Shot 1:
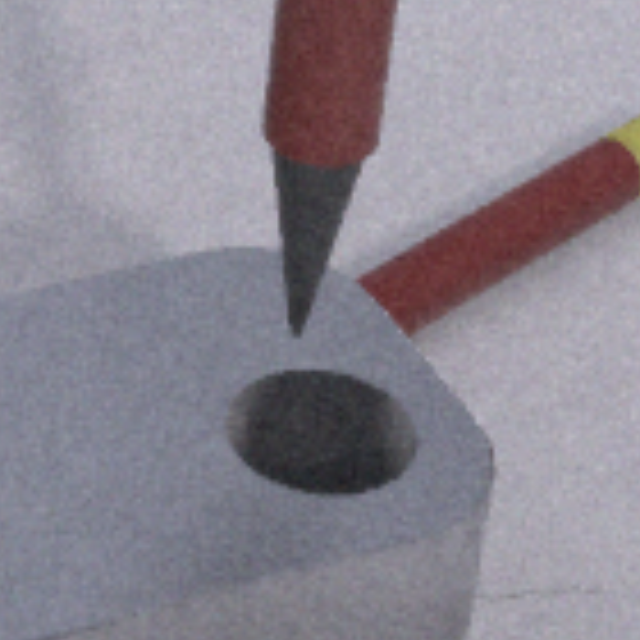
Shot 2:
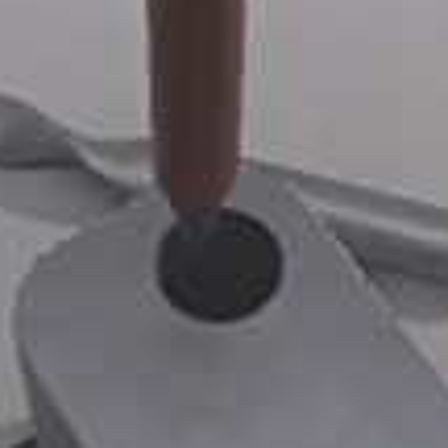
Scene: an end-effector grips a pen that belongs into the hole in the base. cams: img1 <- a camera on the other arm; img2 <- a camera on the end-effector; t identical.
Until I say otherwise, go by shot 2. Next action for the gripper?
Move the pen 3 mm right and 3 mm farther from the camera. Then guide it straight in.
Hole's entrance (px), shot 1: (321, 430)
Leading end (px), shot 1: (295, 333)
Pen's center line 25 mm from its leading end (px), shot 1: (329, 62)
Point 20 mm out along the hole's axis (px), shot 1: (348, 221)
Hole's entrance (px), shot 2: (219, 264)
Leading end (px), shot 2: (195, 257)
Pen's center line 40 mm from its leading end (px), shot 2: (196, 46)
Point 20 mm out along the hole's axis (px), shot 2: (221, 174)
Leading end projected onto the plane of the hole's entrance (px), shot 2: (195, 286)
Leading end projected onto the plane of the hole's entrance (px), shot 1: (287, 403)
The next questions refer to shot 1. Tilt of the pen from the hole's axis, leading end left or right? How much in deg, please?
0.0 deg
